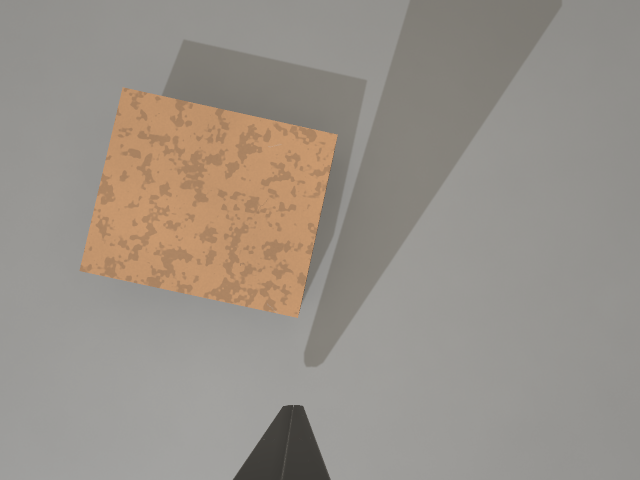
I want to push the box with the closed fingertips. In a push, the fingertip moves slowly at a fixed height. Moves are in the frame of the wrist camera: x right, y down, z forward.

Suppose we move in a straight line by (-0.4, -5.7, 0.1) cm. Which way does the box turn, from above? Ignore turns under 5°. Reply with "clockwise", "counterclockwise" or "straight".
counterclockwise

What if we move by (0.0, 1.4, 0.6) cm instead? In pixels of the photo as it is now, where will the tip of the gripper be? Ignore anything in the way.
(294, 435)

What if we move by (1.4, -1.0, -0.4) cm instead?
(328, 388)

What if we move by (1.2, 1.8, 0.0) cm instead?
(323, 455)

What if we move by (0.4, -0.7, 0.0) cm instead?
(304, 392)
